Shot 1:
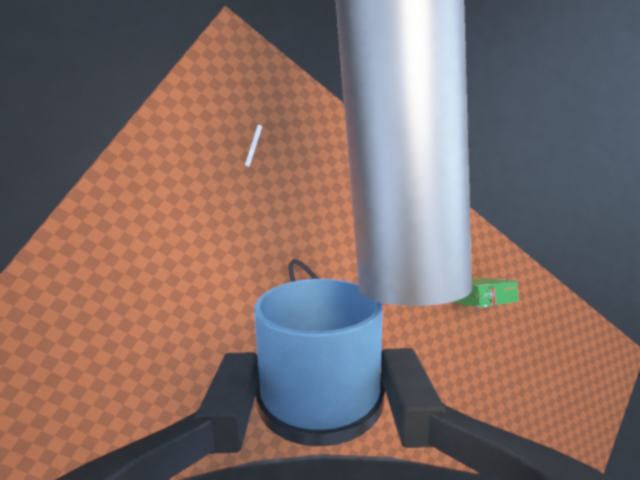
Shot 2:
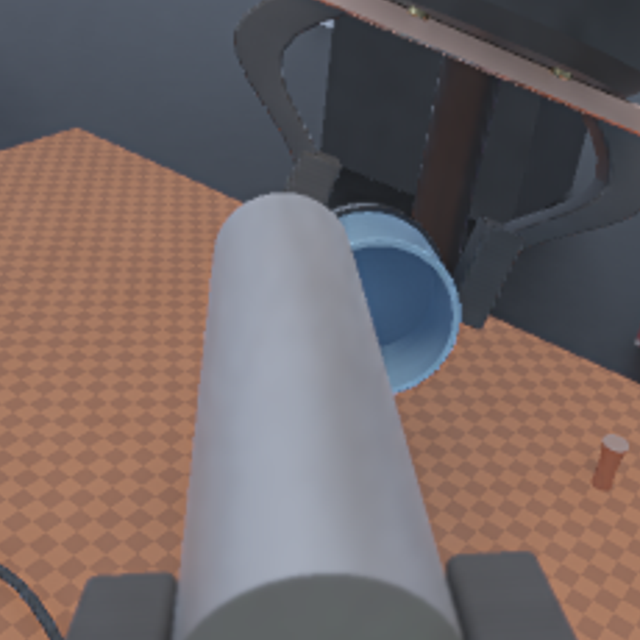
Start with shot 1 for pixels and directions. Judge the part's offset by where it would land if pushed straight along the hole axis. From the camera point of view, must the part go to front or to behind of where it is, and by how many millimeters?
To behind, 3.1 mm
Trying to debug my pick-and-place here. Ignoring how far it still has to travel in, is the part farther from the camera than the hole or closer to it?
Closer
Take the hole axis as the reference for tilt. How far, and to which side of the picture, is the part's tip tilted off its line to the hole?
5° to the right
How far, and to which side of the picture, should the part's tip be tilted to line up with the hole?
5° to the left
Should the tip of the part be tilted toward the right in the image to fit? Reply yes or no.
no
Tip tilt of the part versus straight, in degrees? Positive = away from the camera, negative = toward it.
-5°
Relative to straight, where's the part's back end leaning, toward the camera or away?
It's leaning away from the camera.
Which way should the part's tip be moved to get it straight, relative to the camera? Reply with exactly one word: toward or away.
away
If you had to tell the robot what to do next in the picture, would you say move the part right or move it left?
I'd say move it left.
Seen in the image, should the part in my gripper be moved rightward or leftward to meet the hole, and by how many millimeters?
Leftward, 26.6 mm
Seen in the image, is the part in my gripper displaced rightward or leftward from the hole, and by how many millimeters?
Rightward, 26.6 mm
